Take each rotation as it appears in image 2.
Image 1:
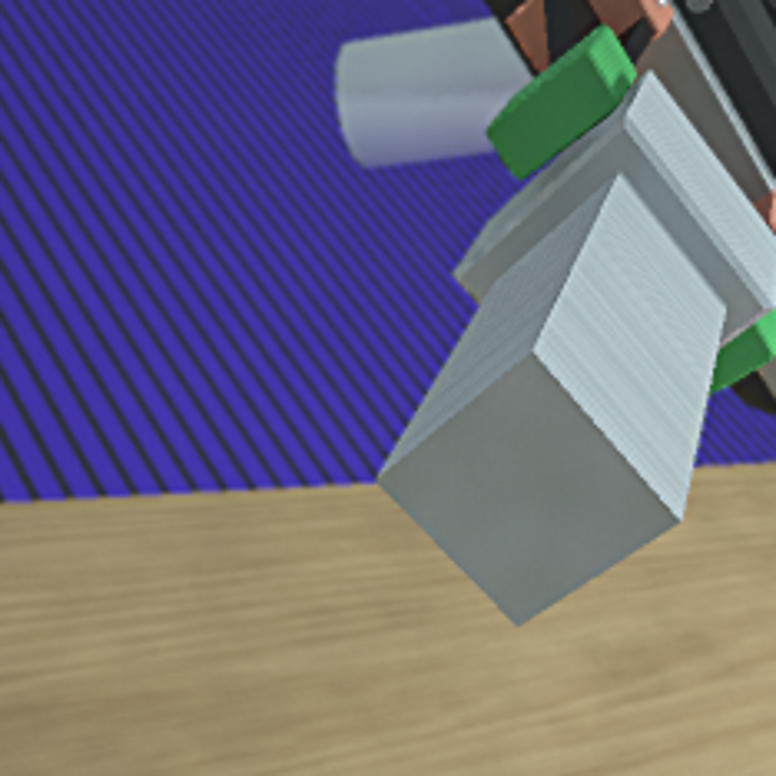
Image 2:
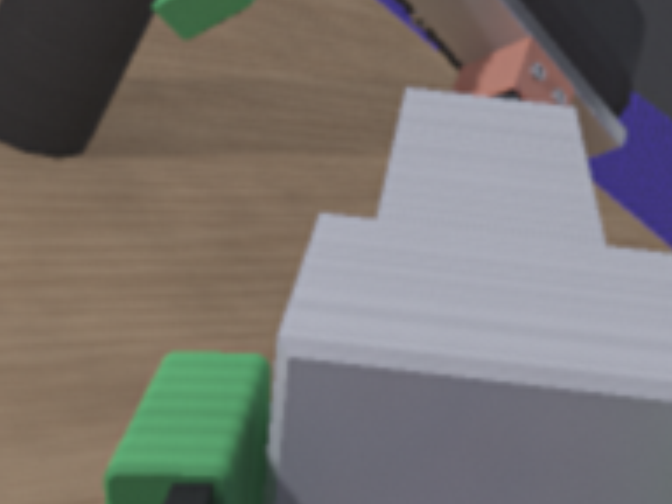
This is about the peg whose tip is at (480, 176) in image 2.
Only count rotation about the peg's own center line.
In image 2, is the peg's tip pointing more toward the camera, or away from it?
away
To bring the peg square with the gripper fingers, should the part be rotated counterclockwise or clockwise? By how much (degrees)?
counterclockwise, 6°
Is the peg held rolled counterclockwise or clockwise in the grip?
clockwise
